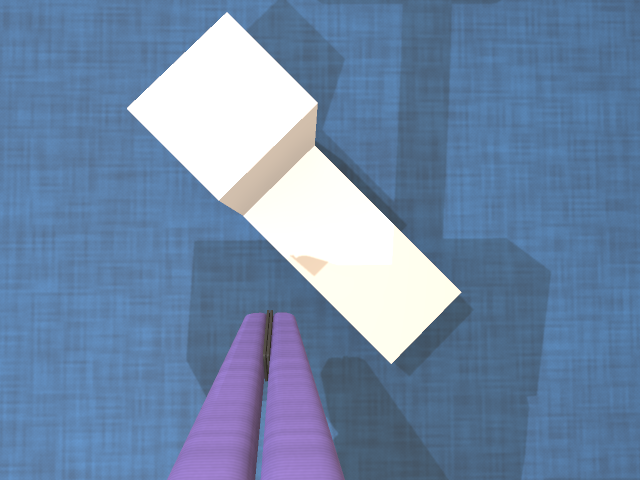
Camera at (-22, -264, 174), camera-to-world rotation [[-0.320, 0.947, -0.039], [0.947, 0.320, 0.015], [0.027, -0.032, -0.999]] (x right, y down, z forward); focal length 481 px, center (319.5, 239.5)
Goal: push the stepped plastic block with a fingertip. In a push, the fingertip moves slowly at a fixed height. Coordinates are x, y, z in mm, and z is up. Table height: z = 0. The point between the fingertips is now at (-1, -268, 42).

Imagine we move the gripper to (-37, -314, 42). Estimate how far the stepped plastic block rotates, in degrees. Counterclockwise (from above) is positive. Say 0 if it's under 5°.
0
